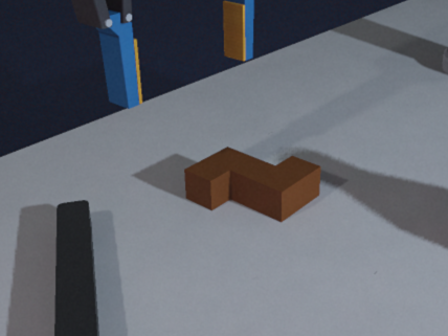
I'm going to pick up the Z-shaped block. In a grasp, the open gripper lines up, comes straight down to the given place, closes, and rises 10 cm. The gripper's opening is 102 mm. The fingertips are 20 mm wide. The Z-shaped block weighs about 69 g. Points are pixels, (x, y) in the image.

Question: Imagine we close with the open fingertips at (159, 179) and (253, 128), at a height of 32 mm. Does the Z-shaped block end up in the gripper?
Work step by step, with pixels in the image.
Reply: Way in: clear.
Between the pads: nothing. They close 7 mm short of it.
Answer: No.
